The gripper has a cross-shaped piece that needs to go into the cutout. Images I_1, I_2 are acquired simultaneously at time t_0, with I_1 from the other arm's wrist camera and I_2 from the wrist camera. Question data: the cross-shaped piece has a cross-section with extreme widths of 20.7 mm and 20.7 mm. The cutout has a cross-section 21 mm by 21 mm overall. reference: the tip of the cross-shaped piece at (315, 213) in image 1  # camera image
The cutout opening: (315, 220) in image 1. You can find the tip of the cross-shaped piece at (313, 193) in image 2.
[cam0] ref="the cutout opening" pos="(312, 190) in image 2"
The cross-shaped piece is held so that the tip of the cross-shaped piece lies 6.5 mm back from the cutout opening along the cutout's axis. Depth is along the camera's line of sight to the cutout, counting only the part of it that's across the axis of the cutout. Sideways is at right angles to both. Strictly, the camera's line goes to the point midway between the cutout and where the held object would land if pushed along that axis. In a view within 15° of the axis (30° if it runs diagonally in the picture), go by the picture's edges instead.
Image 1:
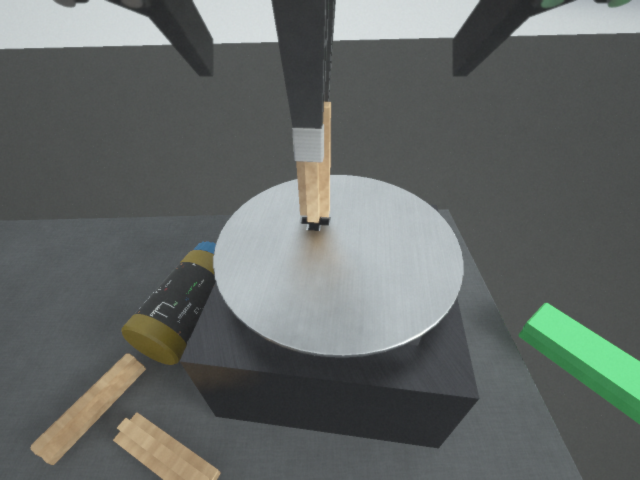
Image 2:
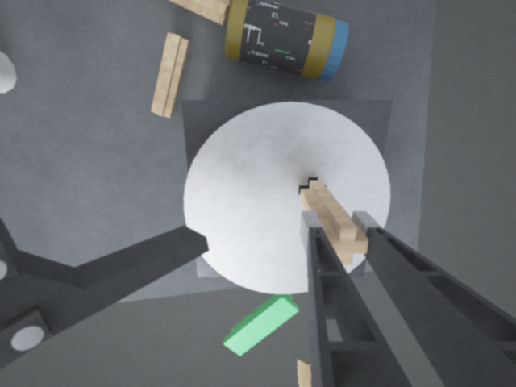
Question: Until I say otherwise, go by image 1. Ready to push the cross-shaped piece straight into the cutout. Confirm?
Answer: Yes. It's lined up and straight, so guide it straight in.
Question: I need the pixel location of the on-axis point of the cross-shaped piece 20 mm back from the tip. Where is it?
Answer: (314, 190)
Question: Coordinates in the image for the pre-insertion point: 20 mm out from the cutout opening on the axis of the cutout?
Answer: (314, 198)
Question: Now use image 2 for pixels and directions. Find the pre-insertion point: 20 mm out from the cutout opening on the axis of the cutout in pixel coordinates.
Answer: (317, 199)
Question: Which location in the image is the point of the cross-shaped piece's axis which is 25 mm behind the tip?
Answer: (321, 205)
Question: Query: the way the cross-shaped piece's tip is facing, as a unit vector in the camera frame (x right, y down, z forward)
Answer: [-0.01, -0.35, 0.94]
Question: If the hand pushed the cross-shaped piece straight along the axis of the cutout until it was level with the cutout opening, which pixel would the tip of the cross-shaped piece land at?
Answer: (312, 190)
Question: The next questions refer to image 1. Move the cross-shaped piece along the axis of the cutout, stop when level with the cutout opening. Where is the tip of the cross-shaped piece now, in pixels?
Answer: (315, 220)
